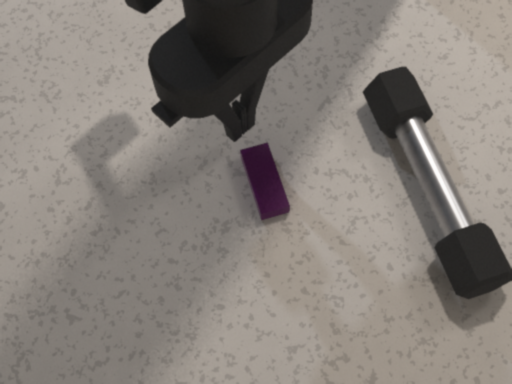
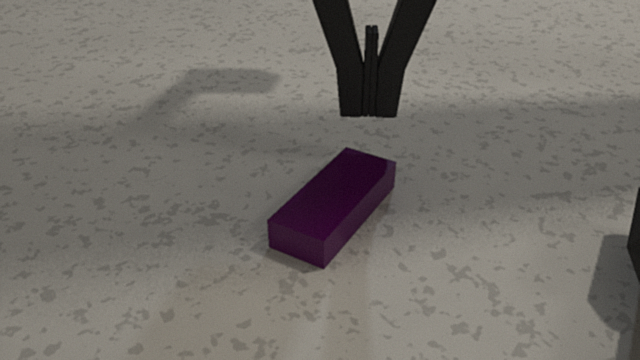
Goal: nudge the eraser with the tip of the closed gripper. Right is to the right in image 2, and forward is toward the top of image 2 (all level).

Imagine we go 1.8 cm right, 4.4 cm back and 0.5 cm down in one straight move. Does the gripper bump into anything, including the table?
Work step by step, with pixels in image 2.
Path of the gripper's tip: (367, 111) to (424, 179)
Height above the table: 2.6 cm to 2.1 cm
Nothing is in the way.
Answer: No
